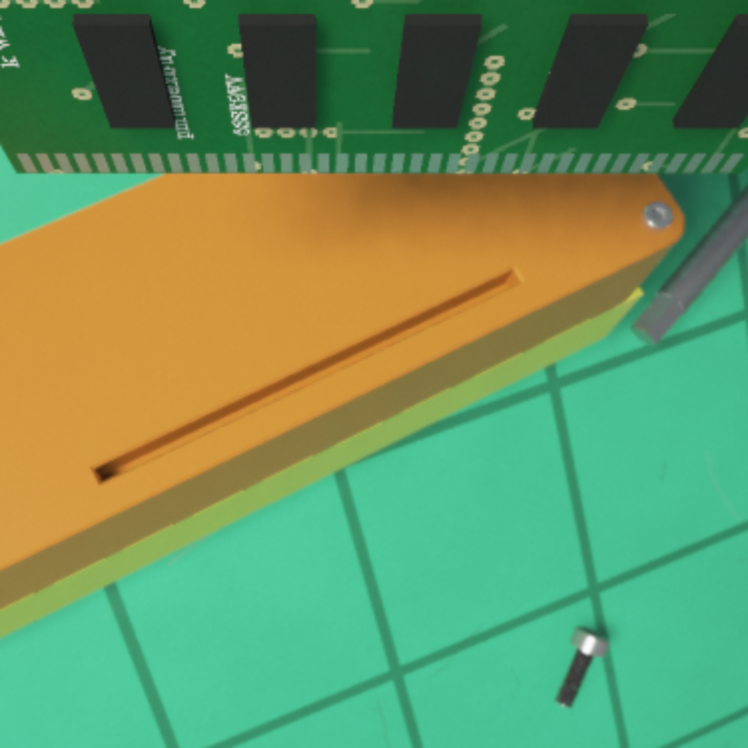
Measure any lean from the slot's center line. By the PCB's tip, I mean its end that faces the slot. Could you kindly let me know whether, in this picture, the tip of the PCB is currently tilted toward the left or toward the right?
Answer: The tip is tilted toward the right.

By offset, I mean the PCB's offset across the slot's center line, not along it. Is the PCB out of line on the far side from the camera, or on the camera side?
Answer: On the far side from the camera, 2.1 mm.

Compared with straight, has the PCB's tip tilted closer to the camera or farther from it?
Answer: Farther from the camera.

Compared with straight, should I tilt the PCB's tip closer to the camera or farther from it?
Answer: Closer to the camera.

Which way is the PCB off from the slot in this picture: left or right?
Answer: right

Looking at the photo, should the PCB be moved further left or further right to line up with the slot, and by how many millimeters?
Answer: Further left, 4.1 mm

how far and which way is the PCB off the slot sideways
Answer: 4.1 mm right

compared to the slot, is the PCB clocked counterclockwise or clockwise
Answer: clockwise

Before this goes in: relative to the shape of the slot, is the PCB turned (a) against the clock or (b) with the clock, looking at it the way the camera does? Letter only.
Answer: b
